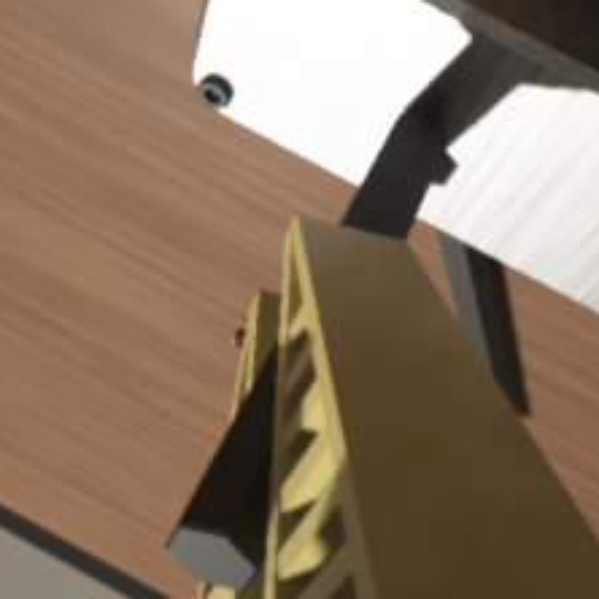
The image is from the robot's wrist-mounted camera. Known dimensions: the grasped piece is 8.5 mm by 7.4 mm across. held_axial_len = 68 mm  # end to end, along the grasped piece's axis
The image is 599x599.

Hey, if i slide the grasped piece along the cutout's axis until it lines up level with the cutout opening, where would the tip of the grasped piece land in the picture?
[420, 133]
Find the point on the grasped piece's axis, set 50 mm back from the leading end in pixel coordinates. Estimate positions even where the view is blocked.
[288, 402]
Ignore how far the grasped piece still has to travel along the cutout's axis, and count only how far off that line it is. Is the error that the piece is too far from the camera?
No
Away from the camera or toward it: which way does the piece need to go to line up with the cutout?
away
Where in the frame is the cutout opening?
[424, 161]
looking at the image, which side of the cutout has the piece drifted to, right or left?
left
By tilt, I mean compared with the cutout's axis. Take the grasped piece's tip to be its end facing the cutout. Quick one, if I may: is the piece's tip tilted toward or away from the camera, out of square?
Away
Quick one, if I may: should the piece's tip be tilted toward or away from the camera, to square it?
Toward
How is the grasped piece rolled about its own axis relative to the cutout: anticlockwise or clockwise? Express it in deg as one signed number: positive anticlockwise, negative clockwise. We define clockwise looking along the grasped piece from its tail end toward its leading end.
0
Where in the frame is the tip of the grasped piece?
[417, 138]
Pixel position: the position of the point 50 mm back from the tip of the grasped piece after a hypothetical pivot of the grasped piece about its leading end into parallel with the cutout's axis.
[257, 458]
